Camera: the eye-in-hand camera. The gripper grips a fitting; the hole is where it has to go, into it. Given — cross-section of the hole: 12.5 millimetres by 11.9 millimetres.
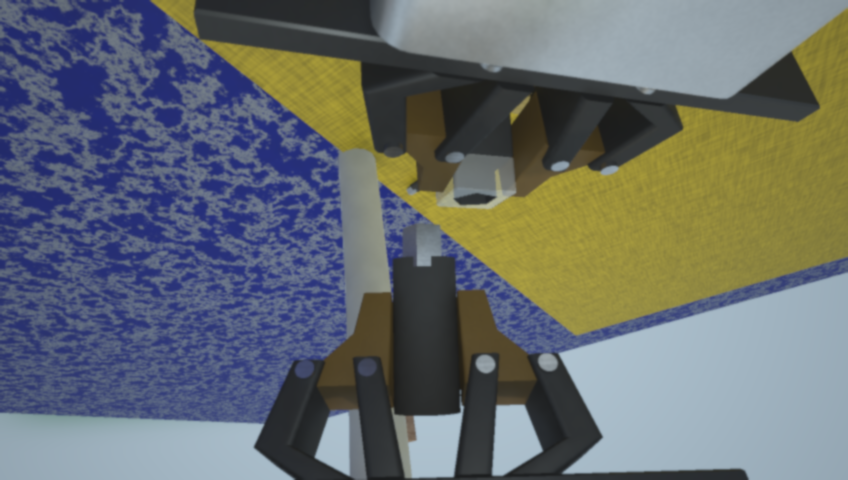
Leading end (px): (423, 227)
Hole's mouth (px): (474, 199)
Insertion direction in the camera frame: [-0.03, -0.98, 0.20]
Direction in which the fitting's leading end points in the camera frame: [-0.02, -0.98, 0.20]
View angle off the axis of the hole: 74 degrees
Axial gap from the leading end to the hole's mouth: 7.3 mm
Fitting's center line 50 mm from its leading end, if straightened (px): (428, 402)
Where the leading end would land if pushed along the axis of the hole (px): (422, 204)

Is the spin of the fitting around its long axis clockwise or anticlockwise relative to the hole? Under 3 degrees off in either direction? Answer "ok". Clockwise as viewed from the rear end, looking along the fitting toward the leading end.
Anticlockwise

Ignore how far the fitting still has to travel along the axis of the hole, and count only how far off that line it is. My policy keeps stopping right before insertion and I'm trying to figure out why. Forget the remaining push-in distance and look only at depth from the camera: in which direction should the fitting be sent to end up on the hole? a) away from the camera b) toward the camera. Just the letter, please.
b

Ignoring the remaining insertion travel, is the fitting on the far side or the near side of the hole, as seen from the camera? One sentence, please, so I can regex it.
It is on the far side.
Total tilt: 0 degrees
